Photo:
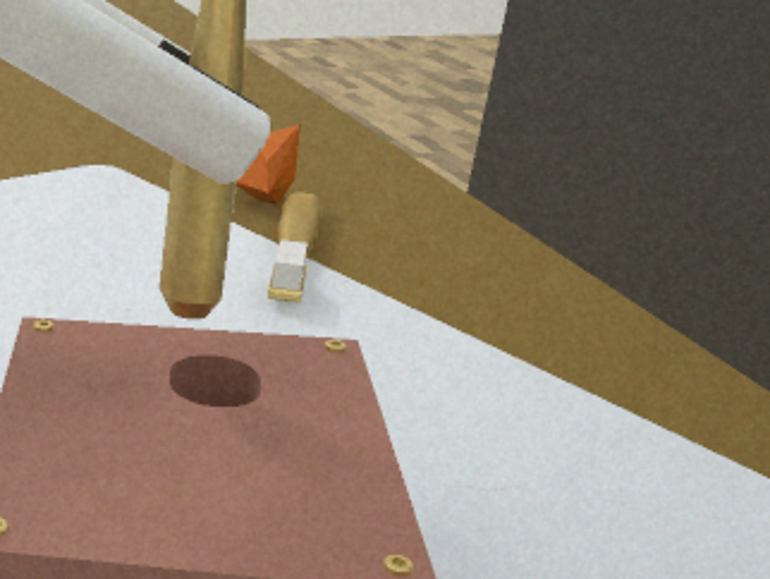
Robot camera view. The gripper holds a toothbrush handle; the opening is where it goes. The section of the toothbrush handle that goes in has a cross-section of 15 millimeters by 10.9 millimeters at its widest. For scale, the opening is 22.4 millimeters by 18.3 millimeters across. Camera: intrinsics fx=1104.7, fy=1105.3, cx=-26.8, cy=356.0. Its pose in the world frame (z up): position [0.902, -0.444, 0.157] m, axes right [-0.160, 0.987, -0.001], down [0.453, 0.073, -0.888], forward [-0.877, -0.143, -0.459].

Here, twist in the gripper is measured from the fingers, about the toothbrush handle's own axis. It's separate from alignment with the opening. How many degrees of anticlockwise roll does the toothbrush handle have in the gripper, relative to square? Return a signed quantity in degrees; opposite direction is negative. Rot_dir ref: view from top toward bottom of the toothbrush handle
0
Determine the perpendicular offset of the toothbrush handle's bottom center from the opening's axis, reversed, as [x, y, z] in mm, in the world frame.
[0.0, 6.8, 0.0]
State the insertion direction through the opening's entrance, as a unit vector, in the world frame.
[0.00, 0.00, -1.00]
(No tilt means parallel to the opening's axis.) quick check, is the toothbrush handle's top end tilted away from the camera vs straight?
yes
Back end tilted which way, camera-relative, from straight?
Away from the camera.
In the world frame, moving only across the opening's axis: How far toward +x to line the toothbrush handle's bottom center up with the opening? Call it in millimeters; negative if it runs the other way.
0.0
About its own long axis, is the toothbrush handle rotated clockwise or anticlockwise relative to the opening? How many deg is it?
anticlockwise, 17°
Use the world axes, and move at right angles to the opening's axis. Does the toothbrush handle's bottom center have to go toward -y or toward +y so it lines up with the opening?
+y
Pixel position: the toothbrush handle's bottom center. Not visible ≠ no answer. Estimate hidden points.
(187, 312)
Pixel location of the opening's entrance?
(214, 380)
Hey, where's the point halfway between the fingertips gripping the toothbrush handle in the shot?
(220, 125)
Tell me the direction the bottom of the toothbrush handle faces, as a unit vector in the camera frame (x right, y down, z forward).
[-0.05, 0.94, 0.33]
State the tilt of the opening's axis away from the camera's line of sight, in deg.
62°
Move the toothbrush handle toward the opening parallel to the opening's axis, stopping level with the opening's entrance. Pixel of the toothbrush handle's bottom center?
(181, 377)
